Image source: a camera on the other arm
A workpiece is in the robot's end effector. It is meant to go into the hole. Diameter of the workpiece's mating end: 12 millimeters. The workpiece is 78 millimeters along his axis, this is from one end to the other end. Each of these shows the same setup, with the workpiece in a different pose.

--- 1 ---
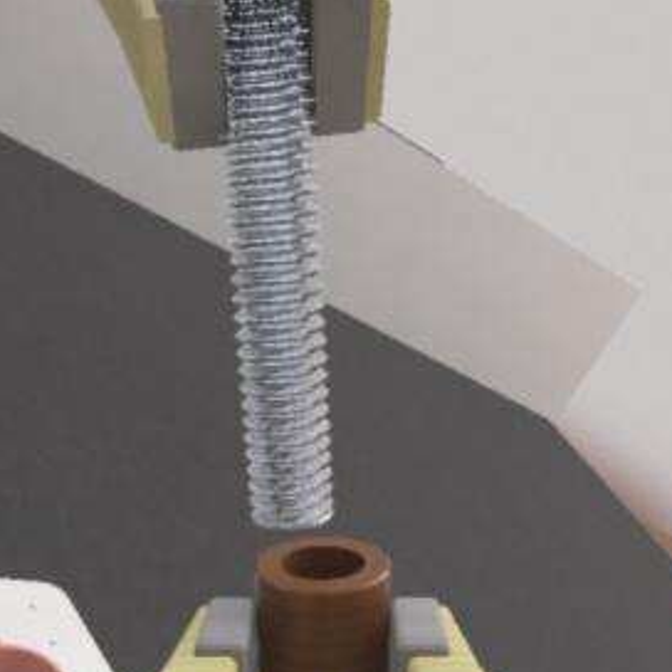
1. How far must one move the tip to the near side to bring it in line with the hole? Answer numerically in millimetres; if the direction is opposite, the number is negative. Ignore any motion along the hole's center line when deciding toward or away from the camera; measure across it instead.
+3.5
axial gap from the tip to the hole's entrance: 5.8 mm

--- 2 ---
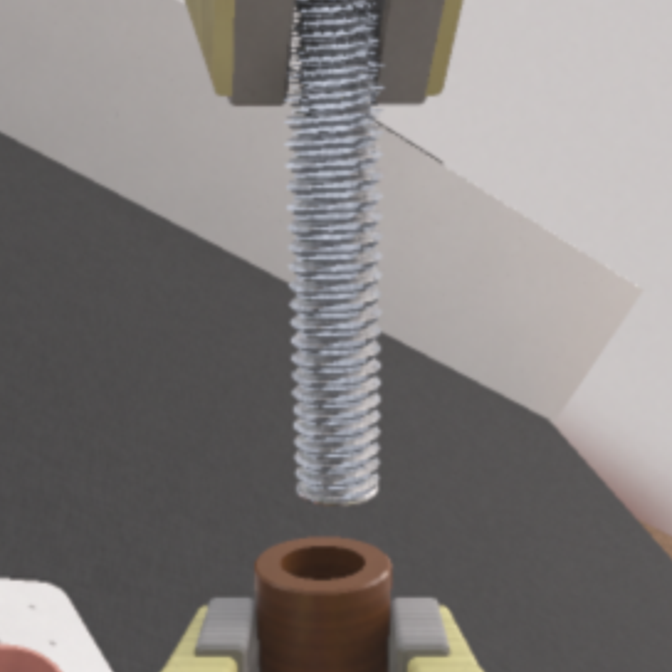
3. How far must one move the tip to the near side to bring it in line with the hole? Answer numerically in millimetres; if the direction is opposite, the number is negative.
+3.6
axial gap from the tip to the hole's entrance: 9.5 mm

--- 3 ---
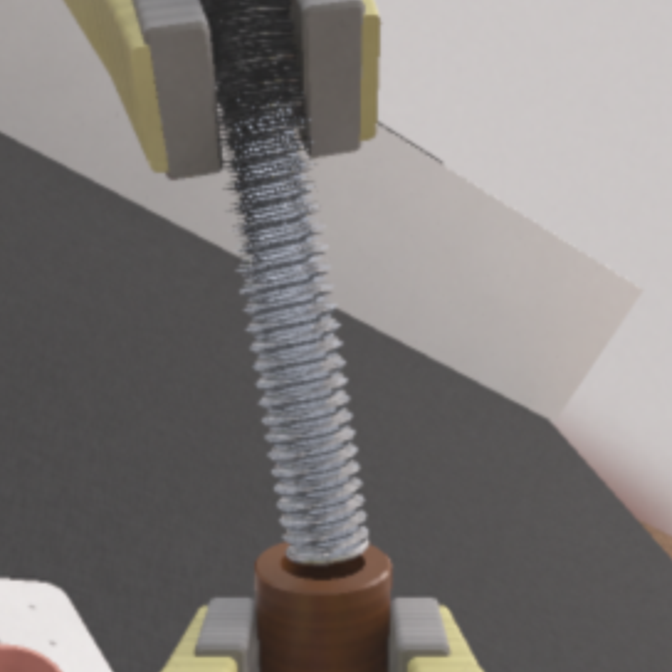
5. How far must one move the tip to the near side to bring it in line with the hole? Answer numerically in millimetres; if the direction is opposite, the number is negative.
-4.3
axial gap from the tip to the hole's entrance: 3.7 mm

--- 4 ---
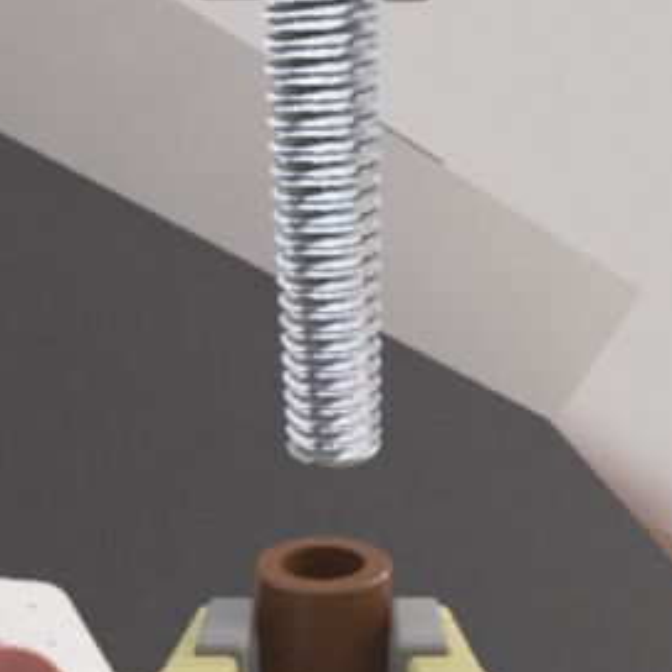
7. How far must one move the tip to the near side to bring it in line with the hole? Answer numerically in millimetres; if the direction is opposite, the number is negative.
-8.4
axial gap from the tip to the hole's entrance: 19.7 mm

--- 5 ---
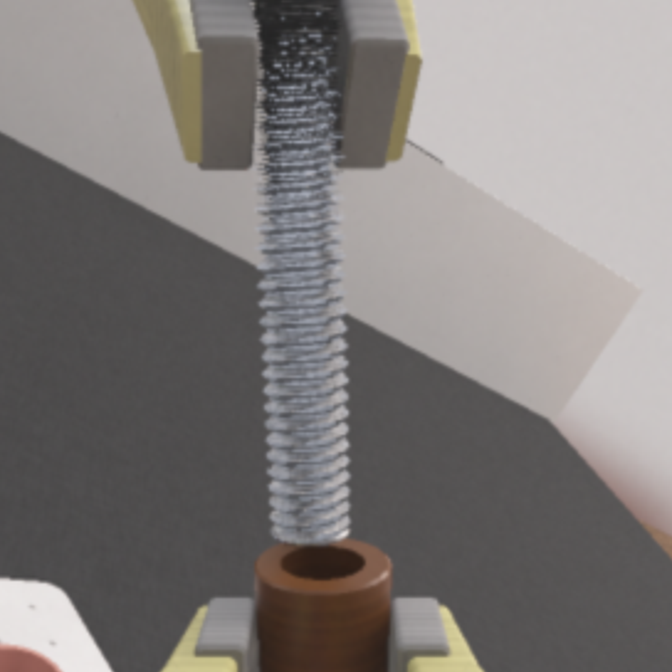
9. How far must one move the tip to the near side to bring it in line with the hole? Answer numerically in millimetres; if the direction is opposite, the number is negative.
+6.3
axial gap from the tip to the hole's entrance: 1.8 mm

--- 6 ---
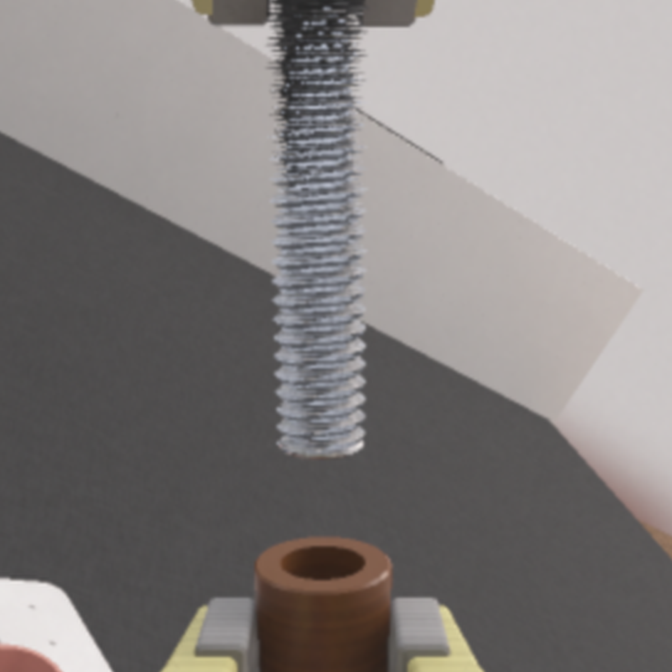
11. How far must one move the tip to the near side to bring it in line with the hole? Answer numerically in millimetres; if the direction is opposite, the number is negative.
0.0
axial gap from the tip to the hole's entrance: 17.2 mm

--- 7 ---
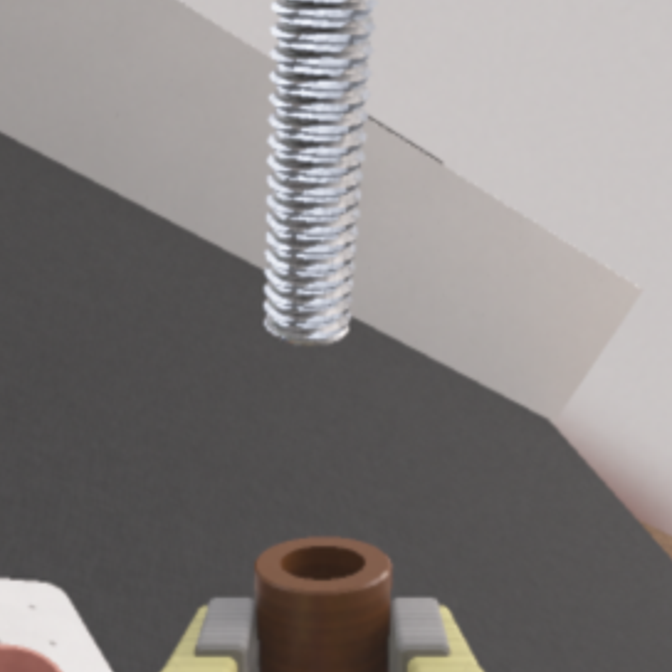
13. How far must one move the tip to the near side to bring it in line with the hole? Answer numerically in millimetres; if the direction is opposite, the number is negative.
+10.1
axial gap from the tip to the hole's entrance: 31.0 mm

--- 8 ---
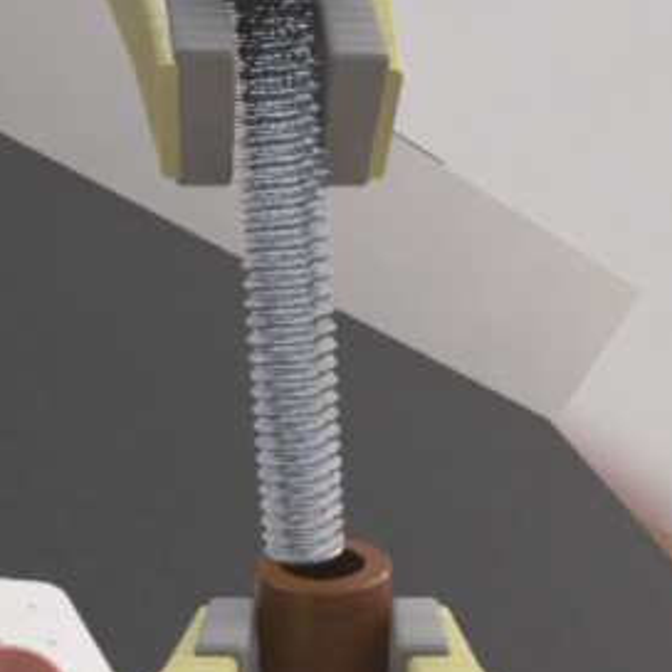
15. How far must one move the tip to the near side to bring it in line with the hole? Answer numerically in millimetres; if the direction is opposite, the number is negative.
+3.5
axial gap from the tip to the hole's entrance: 0.3 mm
